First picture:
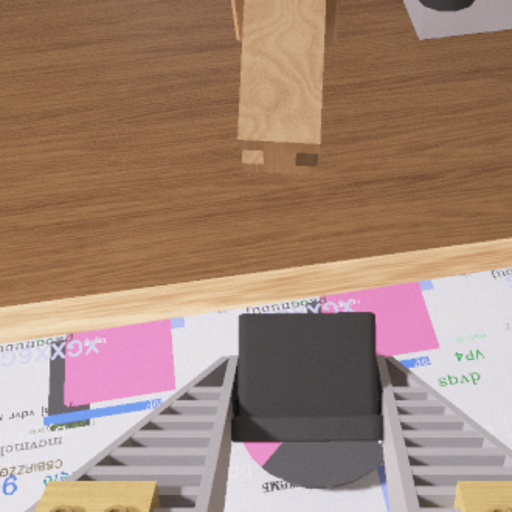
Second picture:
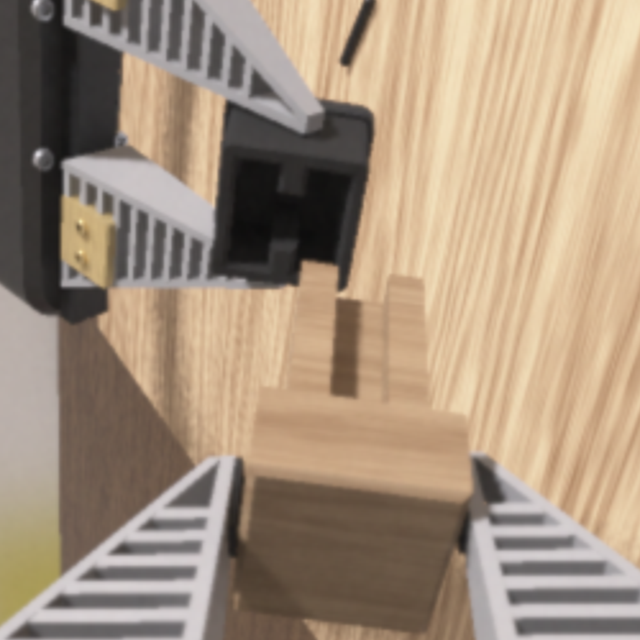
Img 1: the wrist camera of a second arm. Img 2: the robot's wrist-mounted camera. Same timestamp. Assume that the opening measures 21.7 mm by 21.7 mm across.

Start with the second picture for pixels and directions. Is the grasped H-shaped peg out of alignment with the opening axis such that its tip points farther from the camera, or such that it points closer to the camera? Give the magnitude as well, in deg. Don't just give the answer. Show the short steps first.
If it were straight, the grasped H-shaped peg would be seen about 31° from end-on
It's seen about 34° from end-on
Its tail end leans 34 - 31 = 3° farther from the camera, so its tip points closer to the camera
Answer: 3 deg closer
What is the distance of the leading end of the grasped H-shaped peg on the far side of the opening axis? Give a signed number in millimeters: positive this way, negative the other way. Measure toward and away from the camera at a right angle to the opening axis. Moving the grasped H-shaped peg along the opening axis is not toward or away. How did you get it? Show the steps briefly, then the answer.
The second picture: tip at [353, 320], opening at [287, 221]
The first picture: tip at [279, 158], opening at [305, 323]
Let g be the gap along the axis, d the offset away from the second picture's camera, and s the offset to the right in the second picture
s ≈ 12.6 mm
In the second picture it looks 14.2 mm out along the axis: 0.44 g + 0.9 d - 0.06 s = 14.2
In the first picture it looks 40.5 mm out along the axis: 0.99 g - 0.02 d - 0.16 s = 40.5
Solving: g = 42.9 mm, d = -4.3 mm
Answer: -4.3
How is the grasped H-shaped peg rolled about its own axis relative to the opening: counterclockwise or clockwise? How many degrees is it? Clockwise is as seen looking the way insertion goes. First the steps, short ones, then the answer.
Across its tip, its midline runs from [295, 312] to [412, 328]
Matched to the opening, that would run from [295, 311] to [411, 329]
So it's rolled about 1° counterclockwise
Answer: 1 deg counterclockwise
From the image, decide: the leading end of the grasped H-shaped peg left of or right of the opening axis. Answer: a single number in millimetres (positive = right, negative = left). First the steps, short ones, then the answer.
Tip at [353, 320], opening at [287, 221]
Gap along the axis ≈ 43.1 mm
Pushed straight in, it lands at [353, 204]
Its miss has a component of 65.1 px right
Scale that way ≈ 5.15 px/mm
Offset = 65.1 / 5.15 = 12.6 mm
Answer: +12.6
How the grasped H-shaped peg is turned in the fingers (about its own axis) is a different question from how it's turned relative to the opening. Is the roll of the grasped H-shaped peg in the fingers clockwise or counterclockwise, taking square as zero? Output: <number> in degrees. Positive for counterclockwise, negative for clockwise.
-10
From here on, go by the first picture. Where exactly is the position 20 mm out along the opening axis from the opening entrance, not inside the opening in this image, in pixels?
[304, 235]
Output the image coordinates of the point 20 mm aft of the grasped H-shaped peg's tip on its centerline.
[283, 79]
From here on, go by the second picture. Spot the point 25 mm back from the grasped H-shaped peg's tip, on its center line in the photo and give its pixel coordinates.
[349, 418]
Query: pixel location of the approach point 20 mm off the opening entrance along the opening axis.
[282, 271]
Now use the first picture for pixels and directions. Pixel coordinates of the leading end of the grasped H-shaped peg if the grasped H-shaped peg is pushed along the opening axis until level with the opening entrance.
[281, 332]
